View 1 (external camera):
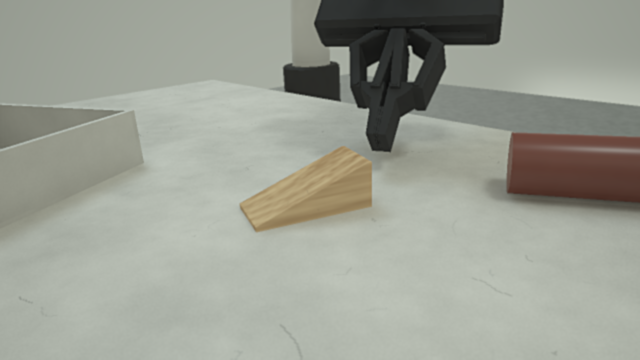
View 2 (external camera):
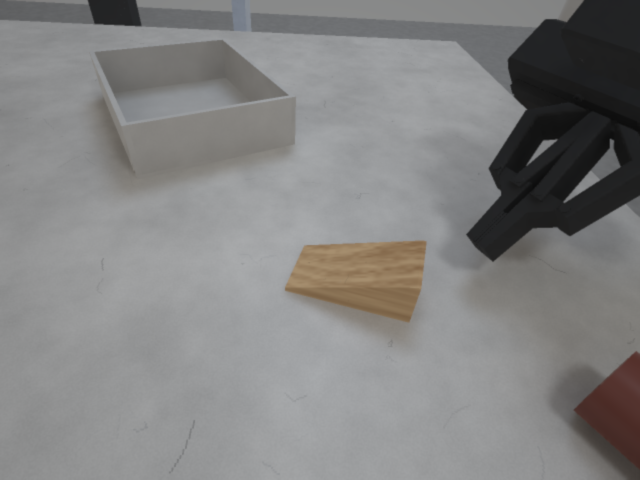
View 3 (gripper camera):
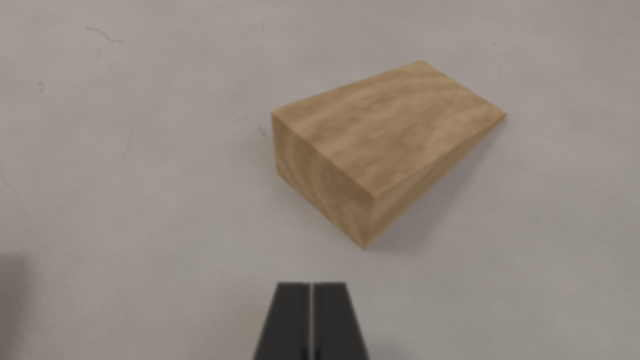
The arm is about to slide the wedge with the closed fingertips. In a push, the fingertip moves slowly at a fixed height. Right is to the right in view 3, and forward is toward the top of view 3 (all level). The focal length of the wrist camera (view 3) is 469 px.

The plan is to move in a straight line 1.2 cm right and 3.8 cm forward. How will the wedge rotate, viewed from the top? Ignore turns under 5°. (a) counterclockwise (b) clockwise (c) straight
c

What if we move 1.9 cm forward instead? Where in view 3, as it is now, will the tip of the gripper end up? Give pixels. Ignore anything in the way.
[312, 250]

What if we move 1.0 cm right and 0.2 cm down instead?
[358, 338]

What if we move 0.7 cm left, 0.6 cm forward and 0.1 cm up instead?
[276, 304]
